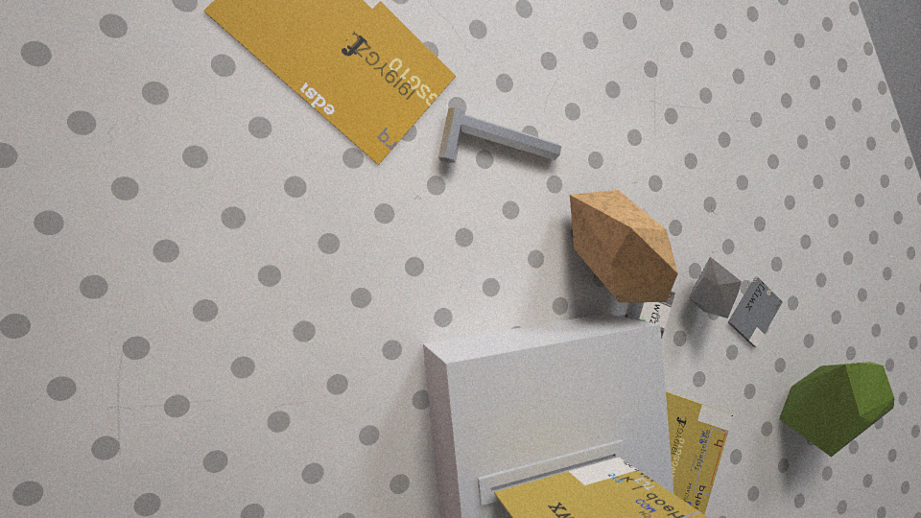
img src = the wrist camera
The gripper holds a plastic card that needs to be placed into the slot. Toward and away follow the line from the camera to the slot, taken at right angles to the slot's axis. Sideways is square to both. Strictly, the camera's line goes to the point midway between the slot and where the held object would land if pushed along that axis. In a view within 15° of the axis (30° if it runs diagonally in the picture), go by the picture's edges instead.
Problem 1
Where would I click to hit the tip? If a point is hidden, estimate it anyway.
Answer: (559, 474)
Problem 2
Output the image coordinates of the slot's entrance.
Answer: (556, 471)
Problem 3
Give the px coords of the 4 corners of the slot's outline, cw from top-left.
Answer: (493, 487), (613, 454), (613, 457), (493, 490)
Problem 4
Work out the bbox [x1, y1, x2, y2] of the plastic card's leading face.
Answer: [497, 457, 616, 493]
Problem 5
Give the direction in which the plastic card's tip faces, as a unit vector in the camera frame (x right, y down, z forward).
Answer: [-0.30, -0.01, 0.95]
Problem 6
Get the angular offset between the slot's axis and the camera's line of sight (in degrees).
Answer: 38°
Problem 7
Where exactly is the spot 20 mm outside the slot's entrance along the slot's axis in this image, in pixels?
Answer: (584, 497)
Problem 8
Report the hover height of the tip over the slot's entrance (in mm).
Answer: 2.2 mm
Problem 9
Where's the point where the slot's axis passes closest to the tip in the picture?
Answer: (559, 474)
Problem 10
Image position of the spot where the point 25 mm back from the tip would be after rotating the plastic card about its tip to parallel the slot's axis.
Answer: (597, 509)
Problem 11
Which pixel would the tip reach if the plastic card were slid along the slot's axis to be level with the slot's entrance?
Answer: (556, 472)
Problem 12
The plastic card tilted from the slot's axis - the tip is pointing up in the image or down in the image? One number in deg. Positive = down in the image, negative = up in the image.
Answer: 0
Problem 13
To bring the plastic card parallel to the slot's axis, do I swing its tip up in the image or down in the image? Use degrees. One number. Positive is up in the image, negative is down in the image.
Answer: 0
